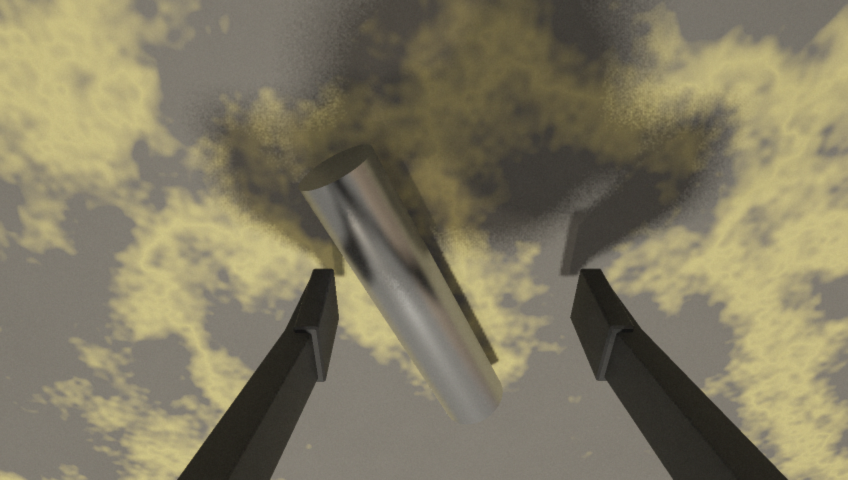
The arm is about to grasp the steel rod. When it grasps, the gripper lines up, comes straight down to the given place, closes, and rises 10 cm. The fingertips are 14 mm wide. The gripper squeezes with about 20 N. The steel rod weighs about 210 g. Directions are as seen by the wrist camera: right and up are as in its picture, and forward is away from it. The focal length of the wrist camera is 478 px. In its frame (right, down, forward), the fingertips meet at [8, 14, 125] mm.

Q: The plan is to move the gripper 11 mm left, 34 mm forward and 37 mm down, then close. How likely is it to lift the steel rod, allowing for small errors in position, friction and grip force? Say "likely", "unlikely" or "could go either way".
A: could go either way

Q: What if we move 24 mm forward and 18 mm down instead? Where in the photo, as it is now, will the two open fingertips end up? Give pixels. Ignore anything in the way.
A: [350, 345] and [550, 344]

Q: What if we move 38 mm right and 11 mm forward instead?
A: [476, 289] and [693, 289]

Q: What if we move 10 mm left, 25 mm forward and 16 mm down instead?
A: [319, 337] and [517, 337]

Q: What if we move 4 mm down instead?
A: [336, 309] and [574, 308]
